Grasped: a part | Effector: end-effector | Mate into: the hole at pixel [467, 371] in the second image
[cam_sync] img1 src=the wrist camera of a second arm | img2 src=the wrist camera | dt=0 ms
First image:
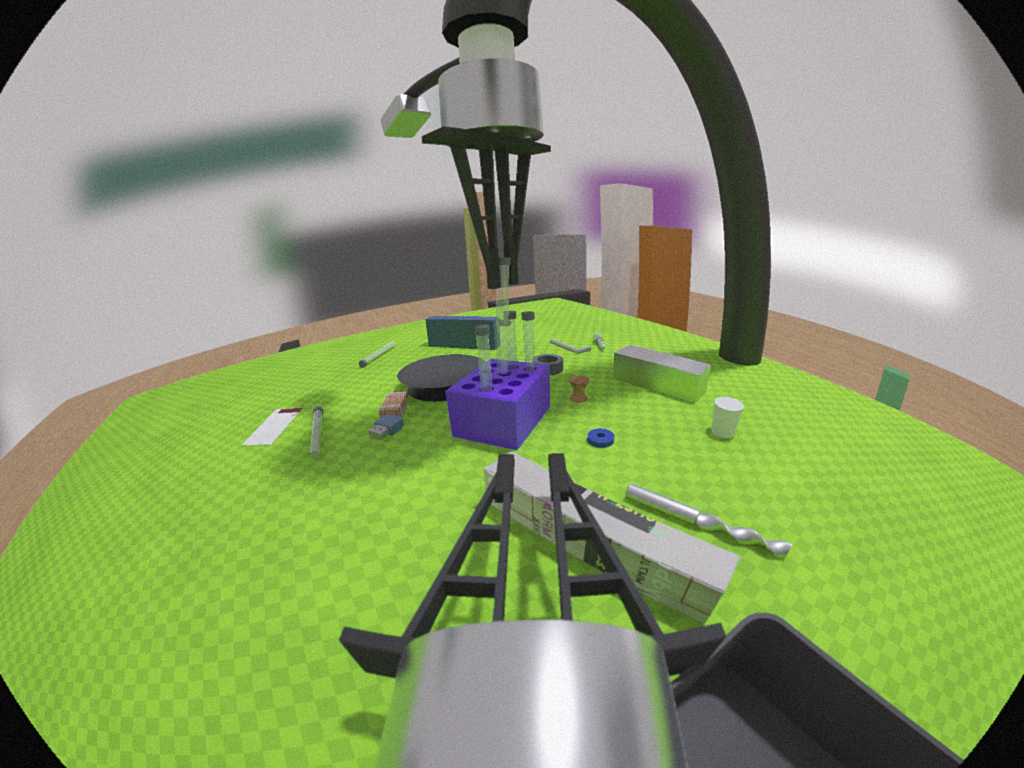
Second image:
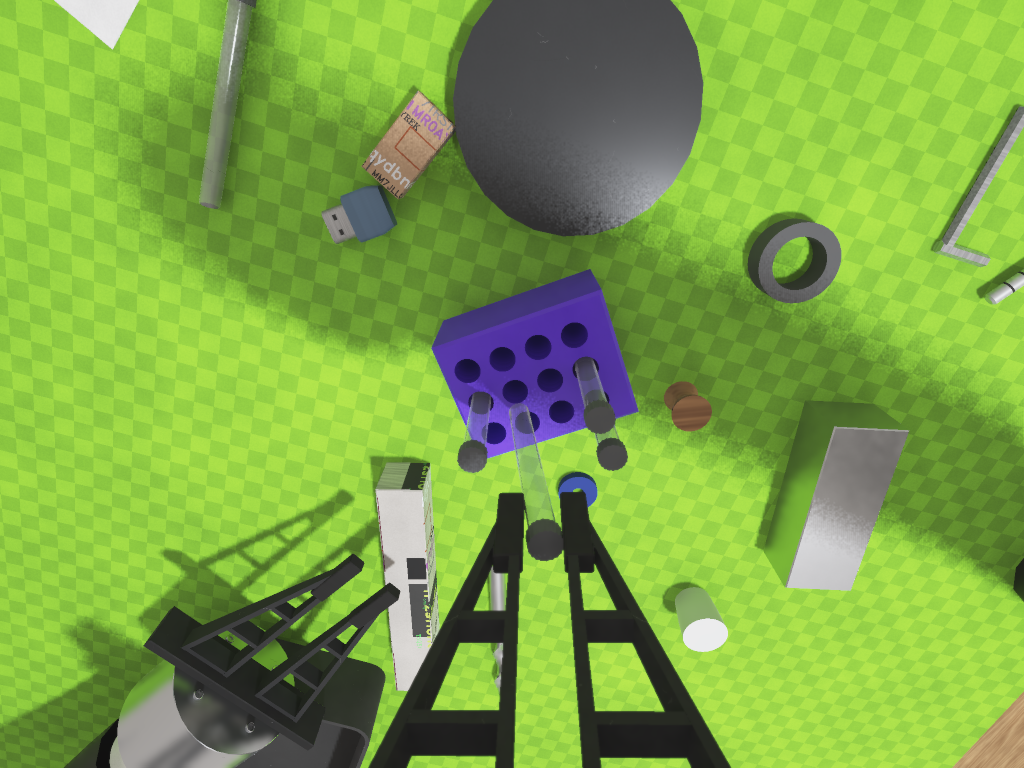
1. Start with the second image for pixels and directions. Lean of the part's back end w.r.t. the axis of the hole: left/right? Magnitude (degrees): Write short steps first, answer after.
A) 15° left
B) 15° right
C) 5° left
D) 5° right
Tip at (518, 411)
50 mm back along its center line: (531, 471)
If it were straight, that would be at (518, 472)
The difference has a component of 12.8 px right
At about 2.78 px/mm, that's 12.8 / 2.78 = 4.6 mm
Its back end leans asin(4.6 / 50) = 5° that way, so its tip points left
Answer: D
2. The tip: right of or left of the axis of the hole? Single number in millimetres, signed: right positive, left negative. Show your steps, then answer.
Tip at (518, 411), hole at (467, 371)
Gap along the axis ≈ 8.2 mm
Pushed straight in, it lands at (518, 403)
Its miss has a component of 54.7 px right
Scale that way ≈ 2.22 px/mm
Offset = 54.7 / 2.22 = 24.6 mm
Answer: 24.6
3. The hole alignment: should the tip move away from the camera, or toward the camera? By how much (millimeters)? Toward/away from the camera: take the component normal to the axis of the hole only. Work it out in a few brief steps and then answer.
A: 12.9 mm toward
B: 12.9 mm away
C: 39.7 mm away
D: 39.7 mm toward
The second image: tip at (518, 411), hole at (467, 371)
The first image: tip at (502, 372), hole at (468, 386)
Let g be the gap along the axis, d the offset away from the second image's camera, and s the offset to the right in the second image
s ≈ 24.6 mm
In the second image it looks 12.0 mm out along the axis: 0.38 g + 0.92 d - 0.12 s = 12.0
In the first image it looks 8.1 mm out along the axis: 0.92 g - 0.34 d + 0.2 s = 8.1
Solving: g = 8.2 mm, d = 12.9 mm
Answer: A
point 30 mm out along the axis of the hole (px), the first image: (464, 350)
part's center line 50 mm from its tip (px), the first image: (502, 310)
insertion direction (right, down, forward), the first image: [0.05, 0.92, 0.40]
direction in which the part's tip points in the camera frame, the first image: [-0.01, 0.94, 0.34]
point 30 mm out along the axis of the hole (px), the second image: (460, 399)
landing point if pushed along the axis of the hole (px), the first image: (502, 382)
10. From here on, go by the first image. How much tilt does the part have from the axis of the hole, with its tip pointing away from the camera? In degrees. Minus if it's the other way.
-3
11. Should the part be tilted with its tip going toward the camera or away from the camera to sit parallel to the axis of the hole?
away
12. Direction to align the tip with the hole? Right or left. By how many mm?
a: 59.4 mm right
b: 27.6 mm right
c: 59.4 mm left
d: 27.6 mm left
d
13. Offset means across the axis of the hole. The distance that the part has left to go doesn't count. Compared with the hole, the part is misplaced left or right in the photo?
Right
